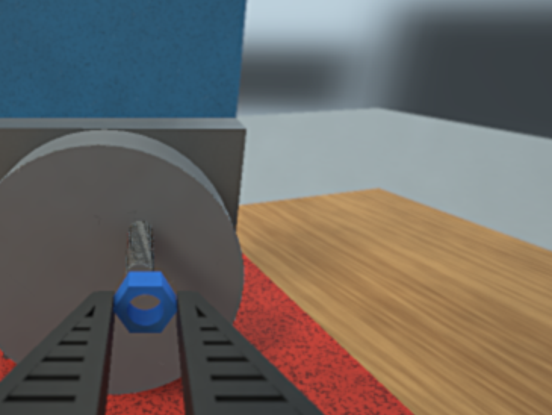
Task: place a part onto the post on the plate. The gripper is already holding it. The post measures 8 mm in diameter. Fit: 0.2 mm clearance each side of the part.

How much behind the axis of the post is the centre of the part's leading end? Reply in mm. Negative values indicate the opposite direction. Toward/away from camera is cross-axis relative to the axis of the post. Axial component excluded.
-0.4

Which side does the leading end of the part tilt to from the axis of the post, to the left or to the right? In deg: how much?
1° left
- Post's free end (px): [139, 276]
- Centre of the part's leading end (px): [145, 294]
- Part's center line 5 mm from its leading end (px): [145, 306]
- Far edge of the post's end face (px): [139, 289]
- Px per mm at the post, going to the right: 3.8
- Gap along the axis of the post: 10.4 mm
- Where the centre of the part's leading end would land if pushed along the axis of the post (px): [145, 275]
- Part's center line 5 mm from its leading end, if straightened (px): [145, 305]
